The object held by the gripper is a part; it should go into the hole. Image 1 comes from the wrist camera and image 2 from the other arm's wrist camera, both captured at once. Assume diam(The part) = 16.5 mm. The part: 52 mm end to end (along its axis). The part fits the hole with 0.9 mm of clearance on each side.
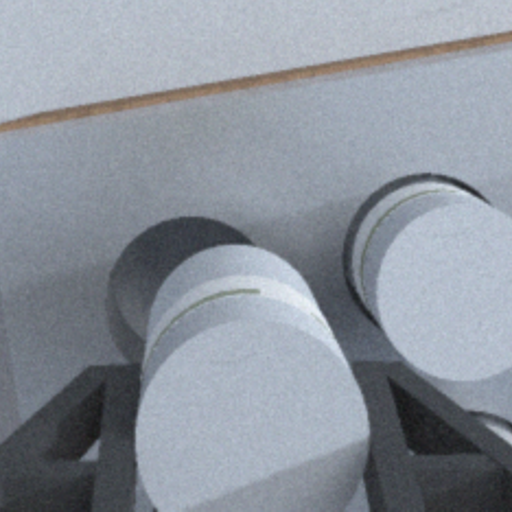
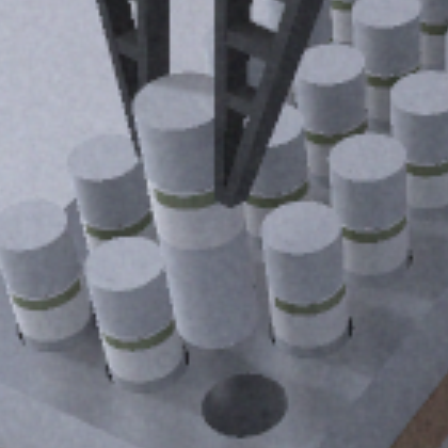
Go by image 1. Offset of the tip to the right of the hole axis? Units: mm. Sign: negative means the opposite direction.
4.1

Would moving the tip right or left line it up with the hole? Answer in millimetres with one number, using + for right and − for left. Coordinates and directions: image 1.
-4.1
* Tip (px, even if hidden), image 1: (233, 329)
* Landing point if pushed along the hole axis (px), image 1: (228, 300)
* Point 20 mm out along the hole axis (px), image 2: (233, 336)
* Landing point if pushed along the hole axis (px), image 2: (230, 396)
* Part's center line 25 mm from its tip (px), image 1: (241, 373)
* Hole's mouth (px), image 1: (190, 302)

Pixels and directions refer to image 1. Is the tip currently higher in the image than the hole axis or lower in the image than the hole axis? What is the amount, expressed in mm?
Higher, 0.2 mm
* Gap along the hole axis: 21.6 mm
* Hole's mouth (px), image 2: (244, 405)
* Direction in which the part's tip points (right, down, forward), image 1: [-0.08, 0.08, 0.99]
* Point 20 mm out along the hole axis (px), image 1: (191, 329)
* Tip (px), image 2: (217, 322)
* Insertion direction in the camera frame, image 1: [-0.08, 0.07, 0.99]

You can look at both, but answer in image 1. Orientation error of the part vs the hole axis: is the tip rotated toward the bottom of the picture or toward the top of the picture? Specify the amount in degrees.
0°

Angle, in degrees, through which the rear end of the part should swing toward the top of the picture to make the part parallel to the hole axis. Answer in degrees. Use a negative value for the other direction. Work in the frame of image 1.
0

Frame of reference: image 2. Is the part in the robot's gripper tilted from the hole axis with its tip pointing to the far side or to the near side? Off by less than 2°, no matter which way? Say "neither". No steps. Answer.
neither
